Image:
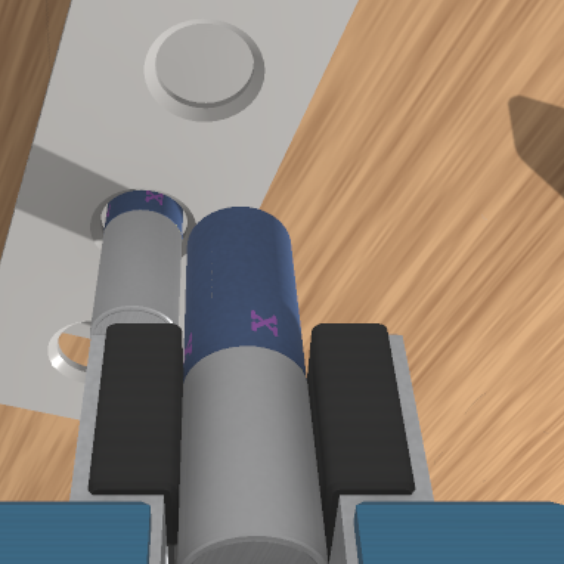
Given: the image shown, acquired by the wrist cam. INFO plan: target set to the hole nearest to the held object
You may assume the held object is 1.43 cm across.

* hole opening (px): x=204, y=72
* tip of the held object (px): x=239, y=246
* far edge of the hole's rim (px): x=205, y=113
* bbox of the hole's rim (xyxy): [154, 28, 254, 113]
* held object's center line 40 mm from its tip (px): x=249, y=492
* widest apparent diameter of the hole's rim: 100 px
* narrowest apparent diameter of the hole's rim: 84 px
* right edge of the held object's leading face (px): x=290, y=246
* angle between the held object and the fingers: 6°
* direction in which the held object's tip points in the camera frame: [-0.01, -0.55, 0.83]
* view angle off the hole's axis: 32°
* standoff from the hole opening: 34.6 mm
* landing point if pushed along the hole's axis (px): x=234, y=106
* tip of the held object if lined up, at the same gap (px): x=202, y=210
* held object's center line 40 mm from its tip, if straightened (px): x=247, y=508
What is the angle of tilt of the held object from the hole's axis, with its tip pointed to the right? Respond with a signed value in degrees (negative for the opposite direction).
0
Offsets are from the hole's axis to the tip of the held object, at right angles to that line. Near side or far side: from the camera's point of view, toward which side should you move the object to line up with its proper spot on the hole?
Near side
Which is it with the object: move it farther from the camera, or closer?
Move it closer to the camera, 6.6 mm.
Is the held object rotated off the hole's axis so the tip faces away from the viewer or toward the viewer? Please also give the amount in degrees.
away, 4°
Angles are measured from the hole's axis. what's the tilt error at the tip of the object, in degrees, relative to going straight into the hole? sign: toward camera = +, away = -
-4°
